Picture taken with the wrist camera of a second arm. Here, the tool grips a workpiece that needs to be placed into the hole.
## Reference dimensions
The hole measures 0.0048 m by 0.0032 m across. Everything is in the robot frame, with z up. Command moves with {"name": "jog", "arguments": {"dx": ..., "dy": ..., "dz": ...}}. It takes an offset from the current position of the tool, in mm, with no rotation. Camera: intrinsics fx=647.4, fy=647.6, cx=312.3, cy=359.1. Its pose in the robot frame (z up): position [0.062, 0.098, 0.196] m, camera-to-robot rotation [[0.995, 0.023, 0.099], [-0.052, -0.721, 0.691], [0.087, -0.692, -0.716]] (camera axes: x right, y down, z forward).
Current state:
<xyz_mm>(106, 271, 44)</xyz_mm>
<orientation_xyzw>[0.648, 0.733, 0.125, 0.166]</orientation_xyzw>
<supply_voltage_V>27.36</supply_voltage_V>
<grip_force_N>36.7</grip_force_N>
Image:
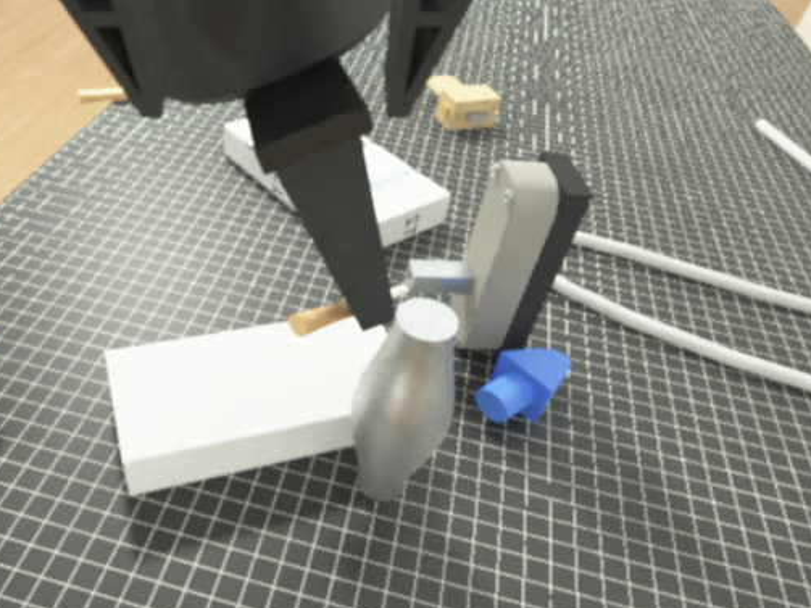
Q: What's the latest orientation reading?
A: [0.648, 0.733, 0.125, 0.166]
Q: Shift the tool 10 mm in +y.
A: {"name": "jog", "arguments": {"dx": 0, "dy": 10, "dz": 0}}
